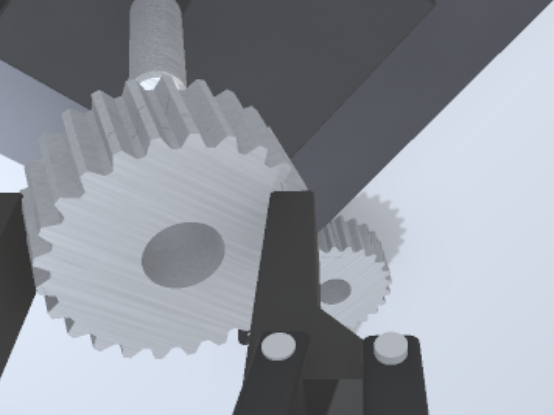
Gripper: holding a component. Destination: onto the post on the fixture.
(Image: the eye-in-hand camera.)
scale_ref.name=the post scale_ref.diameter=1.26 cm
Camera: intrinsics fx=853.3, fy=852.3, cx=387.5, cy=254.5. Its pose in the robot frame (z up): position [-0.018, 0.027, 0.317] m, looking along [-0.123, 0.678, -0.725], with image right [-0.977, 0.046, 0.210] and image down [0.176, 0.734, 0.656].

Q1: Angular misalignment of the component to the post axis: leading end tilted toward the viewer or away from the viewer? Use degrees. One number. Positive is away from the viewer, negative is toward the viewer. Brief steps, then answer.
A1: Leading end at (159, 192)
10 mm back along its center line: (171, 224)
If it were straight, that would be at (159, 227)
The difference has a component of 1.9 px toward the viewer
At about 4.41 px/mm, that's 1.9 / 4.41 = 0.4 mm
Its rear end leans asin(0.4 / 10) = 2° that way, so its leading end points away from the viewer
Final answer: +2
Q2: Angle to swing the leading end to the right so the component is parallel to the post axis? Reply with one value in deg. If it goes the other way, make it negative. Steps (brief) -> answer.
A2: Leading end at (159, 192)
10 mm back along its center line: (171, 224)
If it were straight, that would be at (159, 227)
The difference has a component of 11.8 px to the right
At about 5.88 px/mm, that's 11.8 / 5.88 = 2.0 mm
Its rear end leans asin(2.0 / 10) = 12° that way, so its leading end points to the left
Final answer: +12
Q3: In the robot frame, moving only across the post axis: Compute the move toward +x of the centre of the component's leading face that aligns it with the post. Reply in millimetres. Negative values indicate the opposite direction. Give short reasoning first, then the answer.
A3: Move to the right ≈ 0.3 mm, along [-0.98, 0.20, 0.00]
Move away from the viewer ≈ 3.2 mm, along [0.20, 0.98, 0.00]
x: 0.3 × -0.98 + 3.2 × 0.2 = 0.3 mm
Final answer: +0.3
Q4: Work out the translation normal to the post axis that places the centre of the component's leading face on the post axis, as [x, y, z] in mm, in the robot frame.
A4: [0.3, 3.2, 0.0]
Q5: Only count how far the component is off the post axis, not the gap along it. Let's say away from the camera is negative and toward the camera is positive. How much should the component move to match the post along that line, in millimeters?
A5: -3.2 mm
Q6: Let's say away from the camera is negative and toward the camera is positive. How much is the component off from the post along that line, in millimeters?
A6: +3.2 mm
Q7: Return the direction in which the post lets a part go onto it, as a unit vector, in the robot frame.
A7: [0.00, 0.00, -1.00]
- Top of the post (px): (158, 98)
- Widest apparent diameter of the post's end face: 49 px
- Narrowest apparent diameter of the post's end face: 41 px
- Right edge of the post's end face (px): (182, 99)
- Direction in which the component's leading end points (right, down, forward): [-0.40, -0.61, 0.69]
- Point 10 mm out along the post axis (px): (159, 123)
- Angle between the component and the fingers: 24°
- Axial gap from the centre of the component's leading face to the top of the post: 38.6 mm
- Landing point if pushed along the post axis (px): (156, 85)
